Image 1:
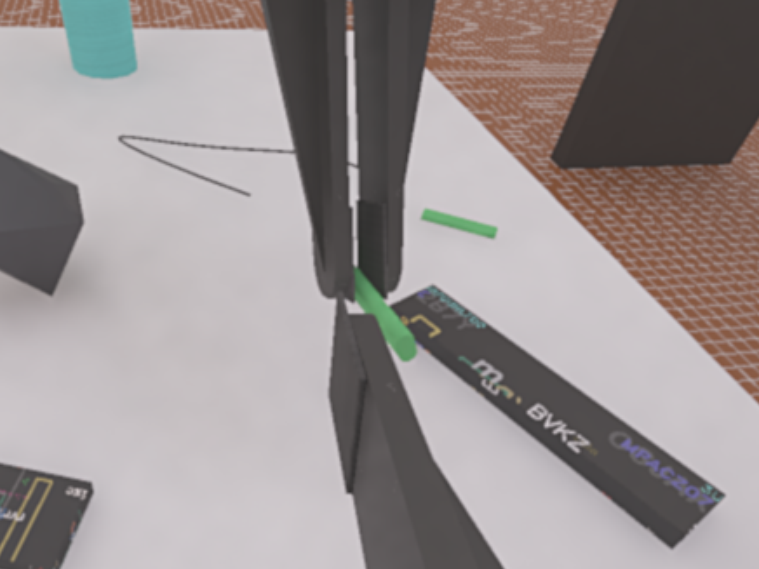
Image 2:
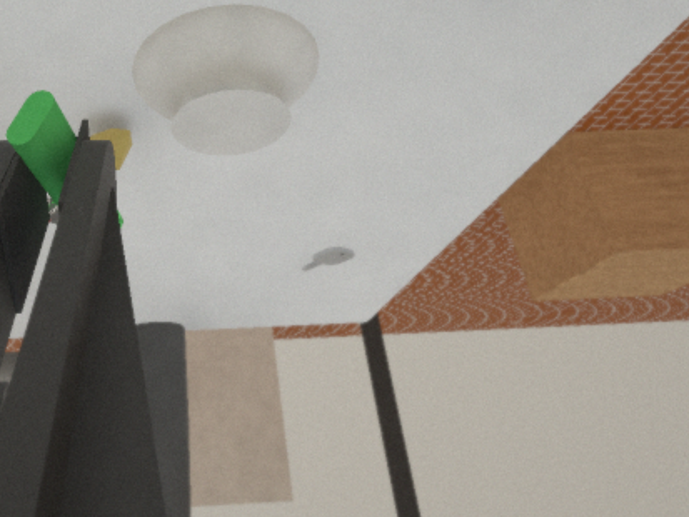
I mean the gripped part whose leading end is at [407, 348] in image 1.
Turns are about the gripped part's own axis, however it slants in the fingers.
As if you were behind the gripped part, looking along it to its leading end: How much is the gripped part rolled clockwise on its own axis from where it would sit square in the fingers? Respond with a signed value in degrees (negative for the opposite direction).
23
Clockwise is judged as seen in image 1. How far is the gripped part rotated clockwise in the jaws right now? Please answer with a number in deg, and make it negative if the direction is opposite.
-23
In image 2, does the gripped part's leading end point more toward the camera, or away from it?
away
